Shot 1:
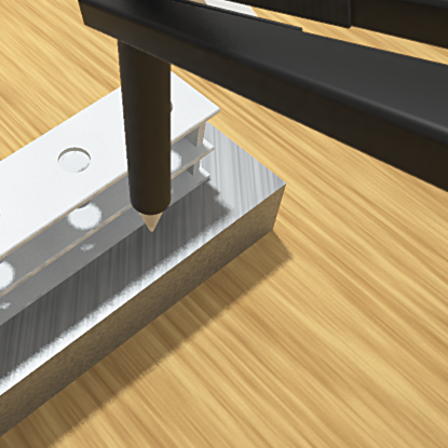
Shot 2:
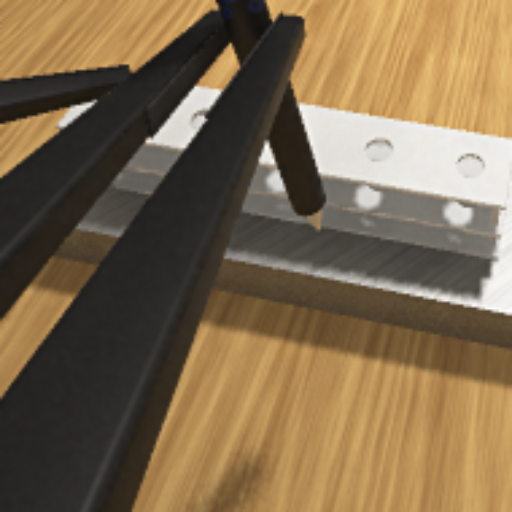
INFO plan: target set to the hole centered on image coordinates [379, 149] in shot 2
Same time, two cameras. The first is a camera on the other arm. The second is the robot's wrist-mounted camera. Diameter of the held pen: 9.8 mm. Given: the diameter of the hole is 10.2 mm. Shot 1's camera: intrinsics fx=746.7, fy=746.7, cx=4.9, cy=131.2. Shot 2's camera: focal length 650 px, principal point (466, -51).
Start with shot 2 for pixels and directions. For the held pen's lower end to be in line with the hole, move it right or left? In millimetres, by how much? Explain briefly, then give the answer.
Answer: Lower end at (318, 229), hole at (379, 149)
Gap along the axis ≈ 16.3 mm
Pushed straight in, it lands at (323, 255)
Its miss has a component of 67.7 px left
Scale that way ≈ 2.99 px/mm
Offset = 67.7 / 2.99 = 22.6 mm
Final answer: right, 22.6 mm

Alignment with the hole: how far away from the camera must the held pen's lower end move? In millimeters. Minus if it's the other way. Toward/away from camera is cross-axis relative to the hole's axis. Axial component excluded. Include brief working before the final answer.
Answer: Shot 2: lower end at (318, 229), hole at (379, 149)
Shot 1: lower end at (151, 229), hole at (74, 159)
Let g be the gap along the axis, d the offset away from shot 2's camera, and s the offset to the right in shot 2
s ≈ -22.7 mm
In shot 2 it looks -20.9 mm out along the axis: 0.57 g + 0.82 d + 0.06 s = -20.9
In shot 1 it looks 18.7 mm across the axis (right is positive): -0.86 d + 0.51 s = 18.7
Solving: g = 16.4 mm, d = -35.2 mm
Final answer: 35.2

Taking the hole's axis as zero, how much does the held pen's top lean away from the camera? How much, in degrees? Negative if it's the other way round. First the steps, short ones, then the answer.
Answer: If it were straight, the held pen would be seen about 30° from end-on
It's seen about 32° from end-on
Its top leans 32 - 30 = 2° farther from the camera, so its lower end points closer to the camera
Final answer: 2
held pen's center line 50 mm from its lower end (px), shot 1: (146, 108)
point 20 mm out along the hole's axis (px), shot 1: (71, 117)
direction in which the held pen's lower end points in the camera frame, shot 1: [0.17, 0.60, 0.78]
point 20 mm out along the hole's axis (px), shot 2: (376, 115)
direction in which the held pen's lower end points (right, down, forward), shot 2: [0.04, 0.79, 0.61]
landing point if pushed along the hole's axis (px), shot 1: (149, 262)

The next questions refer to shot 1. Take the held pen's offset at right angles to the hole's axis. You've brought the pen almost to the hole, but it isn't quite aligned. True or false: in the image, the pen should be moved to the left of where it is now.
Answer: True

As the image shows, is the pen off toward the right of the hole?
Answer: Yes
